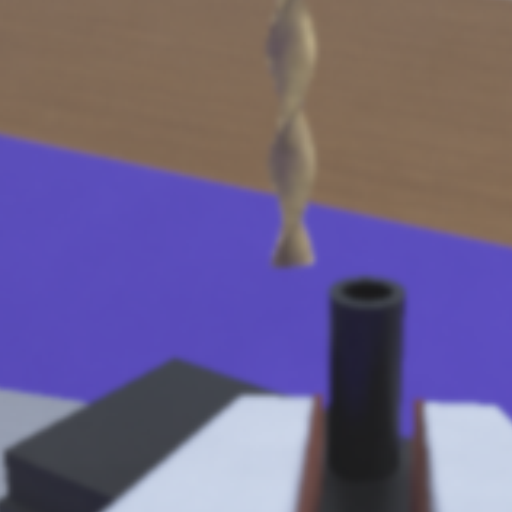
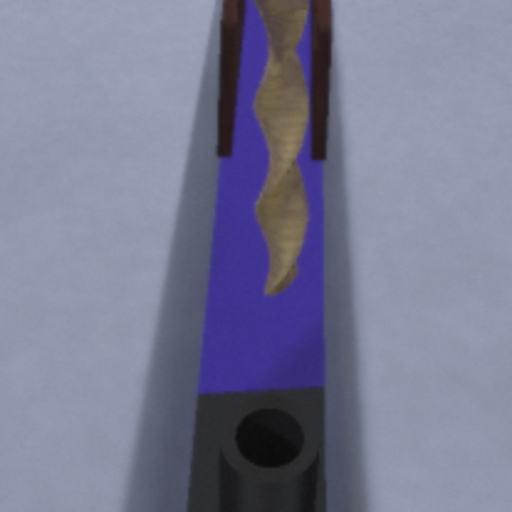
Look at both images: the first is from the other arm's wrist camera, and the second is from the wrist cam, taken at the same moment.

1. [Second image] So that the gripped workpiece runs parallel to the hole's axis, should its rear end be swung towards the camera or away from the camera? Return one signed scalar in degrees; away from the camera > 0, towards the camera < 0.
-2
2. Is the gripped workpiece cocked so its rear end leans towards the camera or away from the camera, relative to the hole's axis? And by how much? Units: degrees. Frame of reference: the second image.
Away, 2°
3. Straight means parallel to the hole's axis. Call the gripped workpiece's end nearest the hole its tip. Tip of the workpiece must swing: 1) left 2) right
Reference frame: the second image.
1
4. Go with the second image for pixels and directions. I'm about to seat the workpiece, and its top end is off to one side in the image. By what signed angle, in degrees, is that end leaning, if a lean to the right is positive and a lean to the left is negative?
-2°
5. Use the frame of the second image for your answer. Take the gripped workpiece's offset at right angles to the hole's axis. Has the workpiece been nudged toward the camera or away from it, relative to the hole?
Away from it
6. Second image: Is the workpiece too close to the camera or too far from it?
Too far
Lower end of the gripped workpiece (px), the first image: (291, 263)
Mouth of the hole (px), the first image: (367, 291)
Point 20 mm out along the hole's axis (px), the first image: (370, 144)
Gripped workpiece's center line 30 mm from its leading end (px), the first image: (289, 23)
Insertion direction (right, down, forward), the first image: [-0.02, 0.90, 0.43]
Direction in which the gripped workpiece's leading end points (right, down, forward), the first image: [-0.01, 0.88, 0.48]
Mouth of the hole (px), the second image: (269, 437)
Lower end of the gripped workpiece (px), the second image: (281, 279)
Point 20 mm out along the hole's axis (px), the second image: (275, 301)
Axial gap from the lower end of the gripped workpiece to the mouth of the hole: 0.79 cm
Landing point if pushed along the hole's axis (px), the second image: (278, 329)
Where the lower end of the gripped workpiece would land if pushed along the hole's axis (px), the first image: (291, 321)
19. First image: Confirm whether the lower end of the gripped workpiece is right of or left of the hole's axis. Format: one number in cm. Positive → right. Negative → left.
-0.96
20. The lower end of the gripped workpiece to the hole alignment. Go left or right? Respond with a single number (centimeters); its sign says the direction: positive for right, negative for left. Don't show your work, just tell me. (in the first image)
0.96
